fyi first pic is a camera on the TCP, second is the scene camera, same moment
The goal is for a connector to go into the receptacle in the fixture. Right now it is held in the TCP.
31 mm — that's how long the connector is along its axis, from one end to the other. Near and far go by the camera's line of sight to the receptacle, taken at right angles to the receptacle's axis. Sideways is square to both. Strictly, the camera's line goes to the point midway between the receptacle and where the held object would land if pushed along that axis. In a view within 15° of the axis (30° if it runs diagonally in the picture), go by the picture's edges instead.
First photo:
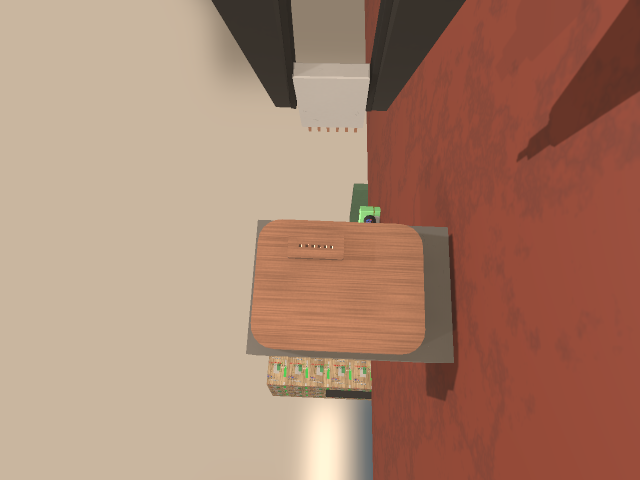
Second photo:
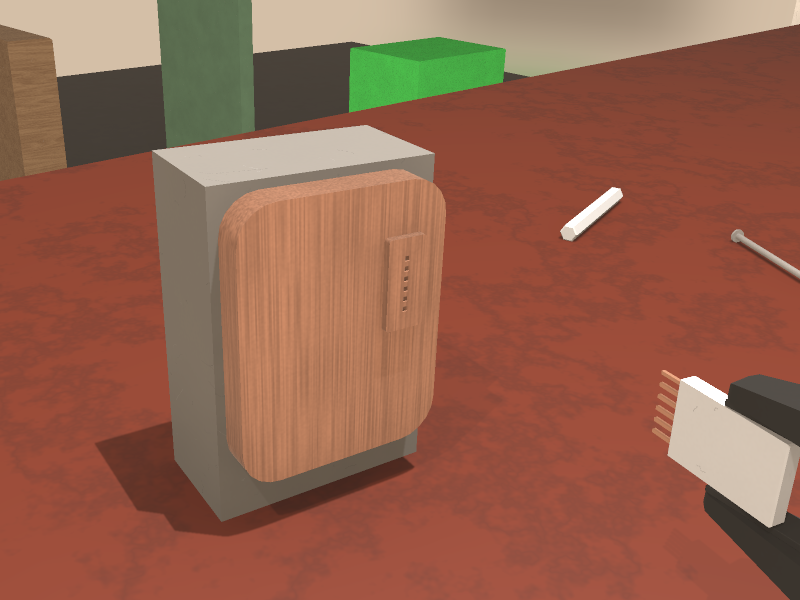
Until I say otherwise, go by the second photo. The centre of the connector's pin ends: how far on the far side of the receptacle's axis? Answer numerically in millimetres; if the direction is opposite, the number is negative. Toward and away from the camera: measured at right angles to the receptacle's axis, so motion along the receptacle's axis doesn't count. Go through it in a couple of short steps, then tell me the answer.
The second photo: tip at (658, 401), receptacle at (406, 284)
The first photo: tip at (332, 130), receptacle at (315, 246)
Let g be the gap along the axis, d the offset away from the second photo's camera, and s the offset downward in the second photo
s ≈ -6.2 mm
In the second photo it looks 53.0 mm out along the axis: 0.67 g + 0.74 d + 0.02 s = 53.0
In the first photo it looks 6.1 mm across the axis (right is positive): 0.65 d + 0.76 s = 6.1
Solving: g = 60.9 mm, d = 16.6 mm
So: 16.6
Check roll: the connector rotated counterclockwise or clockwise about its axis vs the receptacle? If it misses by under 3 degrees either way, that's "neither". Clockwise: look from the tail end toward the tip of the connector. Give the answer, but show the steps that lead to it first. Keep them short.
Across its tip, its midline runs from (653, 431) to (663, 370)
Matched to the receptacle, that would run from (653, 431) to (663, 370)
So it's rolled about 0°
So: neither
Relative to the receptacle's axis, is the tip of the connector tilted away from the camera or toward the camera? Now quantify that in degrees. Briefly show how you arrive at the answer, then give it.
Tip at (658, 401)
30 mm back along its center line: (784, 483)
If it were straight, that would be at (797, 482)
The difference has a component of 9.0 px toward the camera
At about 2.49 px/mm, that's 9.0 / 2.49 = 3.6 mm
Its tail end leans asin(3.6 / 30) = 7° that way, so its tip points away from the camera
So: away, 7 degrees
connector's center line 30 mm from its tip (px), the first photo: (331, 71)
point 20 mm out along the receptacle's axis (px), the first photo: (315, 231)
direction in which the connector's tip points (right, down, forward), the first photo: [0.04, 0.16, 0.99]
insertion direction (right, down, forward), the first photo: [0.00, 0.28, 0.96]
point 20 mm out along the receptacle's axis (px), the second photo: (459, 317)
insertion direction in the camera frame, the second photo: [-0.56, -0.37, 0.74]
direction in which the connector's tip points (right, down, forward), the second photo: [-0.46, -0.36, 0.81]
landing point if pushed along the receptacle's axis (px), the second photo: (463, 287)
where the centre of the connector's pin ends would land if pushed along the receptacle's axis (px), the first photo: (328, 207)
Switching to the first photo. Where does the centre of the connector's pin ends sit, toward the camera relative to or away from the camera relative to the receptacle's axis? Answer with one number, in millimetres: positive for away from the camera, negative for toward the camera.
17.0
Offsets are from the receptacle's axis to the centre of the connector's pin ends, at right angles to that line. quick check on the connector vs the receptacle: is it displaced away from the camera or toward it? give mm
away from the camera, 17.0 mm
